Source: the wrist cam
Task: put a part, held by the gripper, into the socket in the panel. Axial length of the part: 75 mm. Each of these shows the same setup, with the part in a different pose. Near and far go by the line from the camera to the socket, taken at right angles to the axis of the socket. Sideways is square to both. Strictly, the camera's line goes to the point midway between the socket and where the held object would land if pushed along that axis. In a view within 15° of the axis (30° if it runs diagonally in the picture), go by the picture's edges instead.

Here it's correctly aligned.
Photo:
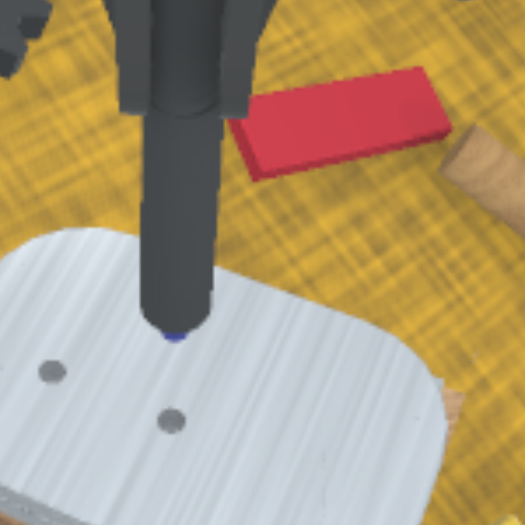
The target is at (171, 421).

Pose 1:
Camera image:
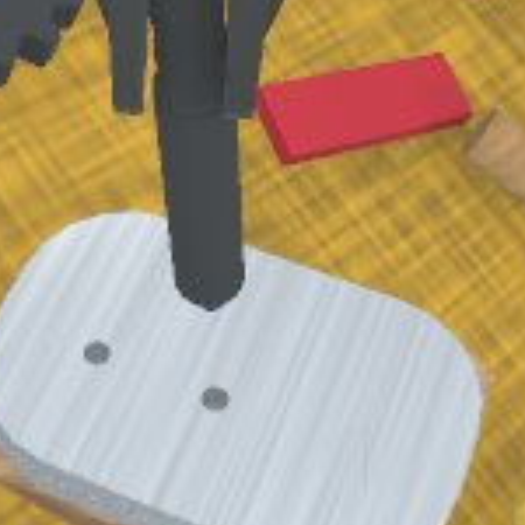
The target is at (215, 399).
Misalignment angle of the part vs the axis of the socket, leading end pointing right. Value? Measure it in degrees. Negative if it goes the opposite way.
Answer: +4
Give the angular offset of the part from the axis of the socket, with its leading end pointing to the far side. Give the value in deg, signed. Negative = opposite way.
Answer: +6
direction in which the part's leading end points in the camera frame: [0.02, 0.60, 0.80]
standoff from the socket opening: 29.1 mm

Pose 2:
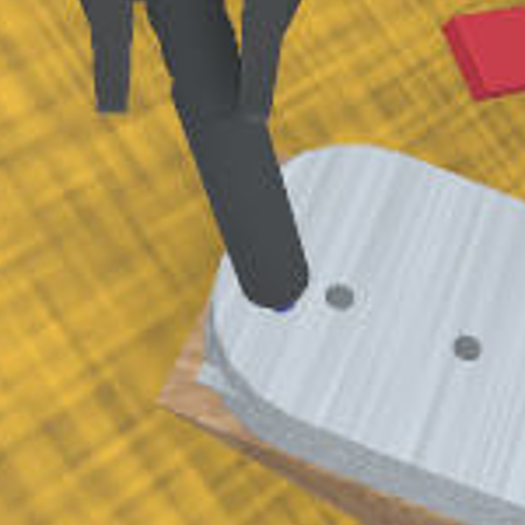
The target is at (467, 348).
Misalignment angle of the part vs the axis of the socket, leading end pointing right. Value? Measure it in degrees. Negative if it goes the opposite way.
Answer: +14
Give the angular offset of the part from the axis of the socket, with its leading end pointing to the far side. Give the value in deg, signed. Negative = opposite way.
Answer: +9
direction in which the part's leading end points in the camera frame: [0.18, 0.60, 0.78]
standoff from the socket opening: 11.4 mm

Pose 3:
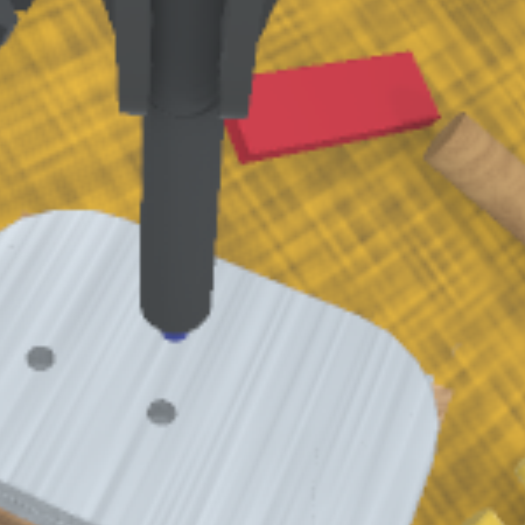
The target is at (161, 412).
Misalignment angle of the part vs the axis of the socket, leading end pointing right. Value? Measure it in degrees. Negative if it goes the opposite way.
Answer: +4
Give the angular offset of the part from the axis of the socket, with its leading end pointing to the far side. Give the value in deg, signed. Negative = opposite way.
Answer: -2
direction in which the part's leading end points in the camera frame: [-0.06, 0.67, 0.74]
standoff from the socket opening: 23.5 mm

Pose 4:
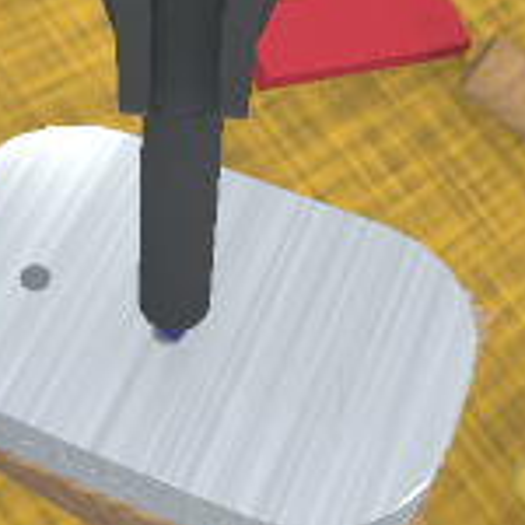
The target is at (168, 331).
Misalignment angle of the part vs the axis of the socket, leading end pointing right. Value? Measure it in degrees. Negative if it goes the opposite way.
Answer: 0
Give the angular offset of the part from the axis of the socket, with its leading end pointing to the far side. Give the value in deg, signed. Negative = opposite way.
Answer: 0
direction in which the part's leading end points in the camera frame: [-0.06, 0.66, 0.75]
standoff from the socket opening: 2.5 mm

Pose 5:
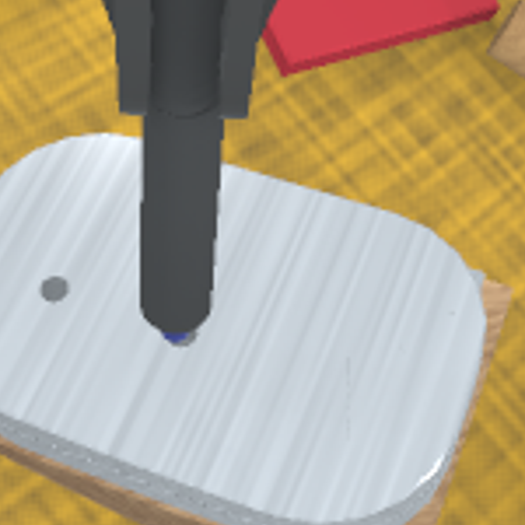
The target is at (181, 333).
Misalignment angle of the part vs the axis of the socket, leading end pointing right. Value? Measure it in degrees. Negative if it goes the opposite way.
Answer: -8
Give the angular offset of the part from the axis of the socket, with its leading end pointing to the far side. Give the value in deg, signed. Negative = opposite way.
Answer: -1
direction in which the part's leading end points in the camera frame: [-0.06, 0.67, 0.74]
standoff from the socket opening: 8.1 mm

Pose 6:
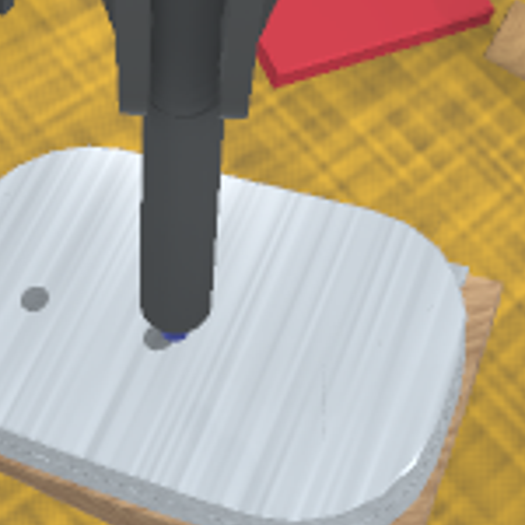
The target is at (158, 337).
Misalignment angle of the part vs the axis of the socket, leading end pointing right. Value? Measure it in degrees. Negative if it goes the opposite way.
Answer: -11
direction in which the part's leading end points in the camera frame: [-0.06, 0.67, 0.74]
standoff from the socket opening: 7.4 mm

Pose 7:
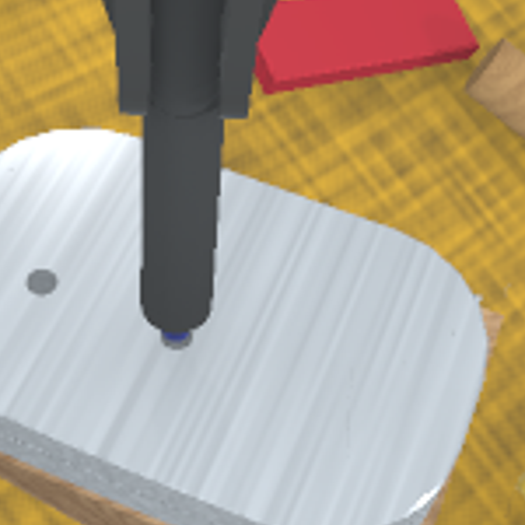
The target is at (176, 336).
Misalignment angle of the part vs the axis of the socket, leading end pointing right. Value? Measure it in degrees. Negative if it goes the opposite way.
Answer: 0
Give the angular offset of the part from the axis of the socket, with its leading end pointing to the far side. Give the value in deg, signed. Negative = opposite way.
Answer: 0
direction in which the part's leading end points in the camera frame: [-0.05, 0.67, 0.74]
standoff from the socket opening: 1.5 mm
